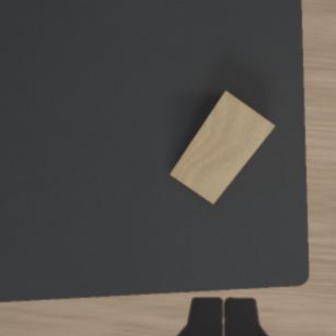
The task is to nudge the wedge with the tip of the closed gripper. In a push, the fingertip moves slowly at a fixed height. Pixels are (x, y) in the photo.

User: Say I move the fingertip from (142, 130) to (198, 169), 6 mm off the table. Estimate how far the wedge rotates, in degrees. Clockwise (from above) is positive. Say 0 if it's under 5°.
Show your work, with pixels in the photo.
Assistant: In the photo, it goes mostly right.
The center of mass is at (227, 139).
The push's line passes below the center of mass.
Pushing right, below the center of mass, turns it counterclockwise.
Answer: -33
